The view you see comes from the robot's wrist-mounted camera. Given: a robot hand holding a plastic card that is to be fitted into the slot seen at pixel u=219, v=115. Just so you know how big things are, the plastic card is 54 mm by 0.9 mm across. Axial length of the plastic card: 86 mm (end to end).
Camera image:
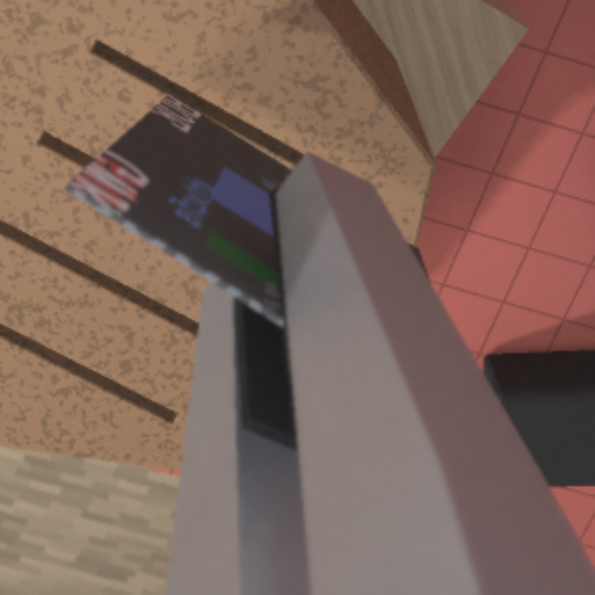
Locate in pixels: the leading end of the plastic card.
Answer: (292, 172)

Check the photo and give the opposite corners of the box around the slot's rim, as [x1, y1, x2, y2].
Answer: [90, 40, 345, 188]

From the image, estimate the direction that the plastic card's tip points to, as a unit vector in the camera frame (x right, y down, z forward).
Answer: [0.12, -0.12, 0.99]

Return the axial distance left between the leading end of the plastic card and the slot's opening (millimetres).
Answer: 14 mm

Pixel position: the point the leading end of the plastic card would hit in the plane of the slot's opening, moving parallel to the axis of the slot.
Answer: (289, 141)

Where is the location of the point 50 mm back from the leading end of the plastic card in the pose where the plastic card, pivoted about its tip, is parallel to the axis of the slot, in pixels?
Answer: (307, 319)

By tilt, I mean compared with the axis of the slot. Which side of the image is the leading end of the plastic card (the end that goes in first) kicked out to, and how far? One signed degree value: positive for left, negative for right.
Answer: -4°

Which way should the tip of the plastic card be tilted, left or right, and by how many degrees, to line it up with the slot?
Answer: Left, 4 degrees

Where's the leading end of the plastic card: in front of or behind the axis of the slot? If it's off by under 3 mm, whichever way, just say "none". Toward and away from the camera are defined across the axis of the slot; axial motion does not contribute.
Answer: behind

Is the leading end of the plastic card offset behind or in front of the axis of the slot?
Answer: behind

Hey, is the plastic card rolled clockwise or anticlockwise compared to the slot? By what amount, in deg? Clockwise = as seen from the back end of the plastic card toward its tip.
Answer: 0 degrees

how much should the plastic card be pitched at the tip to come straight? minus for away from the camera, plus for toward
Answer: +14°

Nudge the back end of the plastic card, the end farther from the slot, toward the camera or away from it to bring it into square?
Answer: Away from it

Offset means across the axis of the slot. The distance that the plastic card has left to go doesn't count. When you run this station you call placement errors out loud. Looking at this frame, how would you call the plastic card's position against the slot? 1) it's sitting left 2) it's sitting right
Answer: 2
